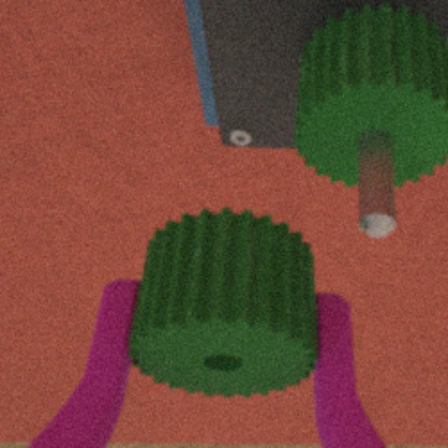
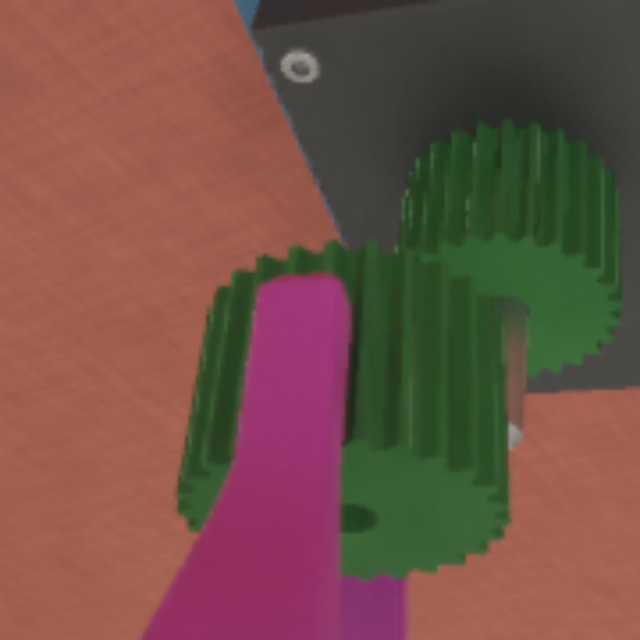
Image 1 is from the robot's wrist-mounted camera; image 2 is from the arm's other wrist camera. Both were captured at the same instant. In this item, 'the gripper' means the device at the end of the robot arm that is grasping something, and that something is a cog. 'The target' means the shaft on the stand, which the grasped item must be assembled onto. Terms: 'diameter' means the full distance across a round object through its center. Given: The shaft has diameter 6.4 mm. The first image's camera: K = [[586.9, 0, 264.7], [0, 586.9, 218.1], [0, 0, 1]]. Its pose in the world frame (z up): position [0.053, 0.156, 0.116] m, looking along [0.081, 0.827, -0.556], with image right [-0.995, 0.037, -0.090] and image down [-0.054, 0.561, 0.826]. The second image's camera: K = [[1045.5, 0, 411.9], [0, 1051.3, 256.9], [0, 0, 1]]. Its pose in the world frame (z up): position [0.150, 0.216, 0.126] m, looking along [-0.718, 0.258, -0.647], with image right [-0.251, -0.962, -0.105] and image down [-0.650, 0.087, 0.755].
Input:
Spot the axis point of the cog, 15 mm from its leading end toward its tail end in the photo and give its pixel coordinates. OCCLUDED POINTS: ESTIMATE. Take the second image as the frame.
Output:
x=347, y=464
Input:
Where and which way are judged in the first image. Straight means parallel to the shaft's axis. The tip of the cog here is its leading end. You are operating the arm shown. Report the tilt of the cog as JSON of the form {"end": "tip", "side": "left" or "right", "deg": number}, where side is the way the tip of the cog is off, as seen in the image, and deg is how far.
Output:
{"end": "tip", "side": "left", "deg": 4}
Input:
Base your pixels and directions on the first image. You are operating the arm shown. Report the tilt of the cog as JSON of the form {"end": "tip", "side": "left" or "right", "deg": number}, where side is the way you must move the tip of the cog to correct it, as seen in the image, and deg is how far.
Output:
{"end": "tip", "side": "right", "deg": 4}
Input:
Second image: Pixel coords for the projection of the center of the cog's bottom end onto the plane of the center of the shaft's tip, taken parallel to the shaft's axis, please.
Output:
x=358, y=321
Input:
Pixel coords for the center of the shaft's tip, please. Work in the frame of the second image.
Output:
x=496, y=445
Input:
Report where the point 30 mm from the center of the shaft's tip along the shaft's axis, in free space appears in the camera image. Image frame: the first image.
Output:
x=380, y=409
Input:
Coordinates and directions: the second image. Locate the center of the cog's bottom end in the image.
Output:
x=356, y=333
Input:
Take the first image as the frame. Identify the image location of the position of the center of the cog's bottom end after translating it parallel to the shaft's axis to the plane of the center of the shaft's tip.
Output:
x=231, y=252
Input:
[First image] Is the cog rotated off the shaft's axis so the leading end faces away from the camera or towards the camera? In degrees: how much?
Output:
4° away
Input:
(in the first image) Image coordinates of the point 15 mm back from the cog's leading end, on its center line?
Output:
x=225, y=333
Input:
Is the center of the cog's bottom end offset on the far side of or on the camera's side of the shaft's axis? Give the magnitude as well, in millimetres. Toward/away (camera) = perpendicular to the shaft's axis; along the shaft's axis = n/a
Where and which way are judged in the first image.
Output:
10.2 mm to the far side
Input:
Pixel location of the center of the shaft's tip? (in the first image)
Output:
x=377, y=231
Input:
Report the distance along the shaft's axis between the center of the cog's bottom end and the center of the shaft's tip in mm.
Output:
1.6 mm
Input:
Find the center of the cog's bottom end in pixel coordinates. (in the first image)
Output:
x=230, y=259
